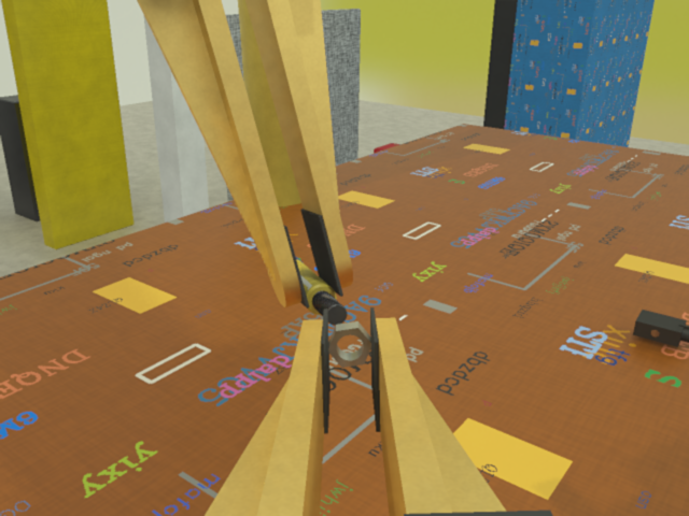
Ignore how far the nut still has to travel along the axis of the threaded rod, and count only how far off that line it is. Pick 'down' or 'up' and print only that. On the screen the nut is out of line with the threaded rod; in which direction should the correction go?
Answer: up
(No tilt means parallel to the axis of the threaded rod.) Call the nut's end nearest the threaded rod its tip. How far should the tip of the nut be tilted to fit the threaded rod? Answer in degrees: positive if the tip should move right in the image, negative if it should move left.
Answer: -18°
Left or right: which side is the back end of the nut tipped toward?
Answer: Left
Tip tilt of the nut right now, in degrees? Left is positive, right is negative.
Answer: -18°
